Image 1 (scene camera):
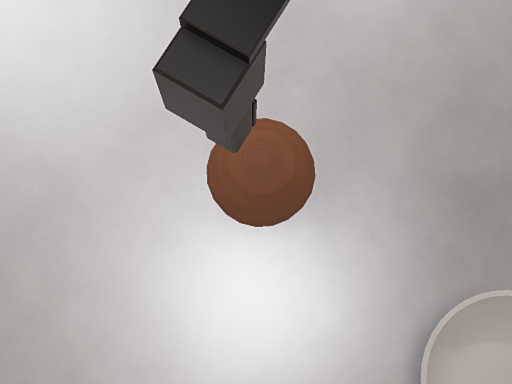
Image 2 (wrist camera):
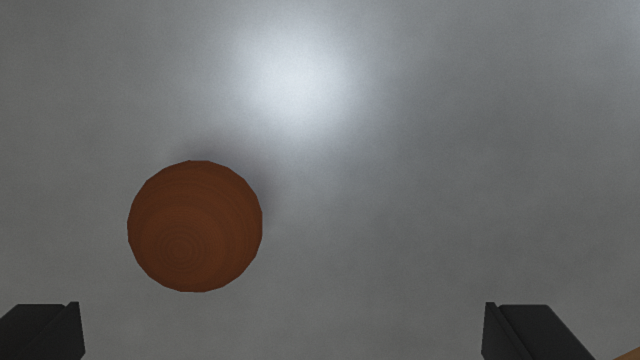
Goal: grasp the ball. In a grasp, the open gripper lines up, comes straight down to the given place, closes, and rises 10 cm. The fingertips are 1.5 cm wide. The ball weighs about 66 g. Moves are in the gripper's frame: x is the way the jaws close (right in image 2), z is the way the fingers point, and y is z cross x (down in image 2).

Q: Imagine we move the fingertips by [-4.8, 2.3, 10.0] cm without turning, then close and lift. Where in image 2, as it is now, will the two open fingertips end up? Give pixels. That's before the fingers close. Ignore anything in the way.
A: [84, 255] and [307, 256]

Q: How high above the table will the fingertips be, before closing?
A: 3.0 cm

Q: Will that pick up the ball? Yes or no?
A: Yes

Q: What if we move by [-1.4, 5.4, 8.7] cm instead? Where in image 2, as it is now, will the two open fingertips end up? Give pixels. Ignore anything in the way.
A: [155, 329] and [383, 329]

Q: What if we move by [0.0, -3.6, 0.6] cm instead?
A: [76, 186] and [487, 186]

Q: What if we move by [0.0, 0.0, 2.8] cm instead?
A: [124, 278] and [454, 278]
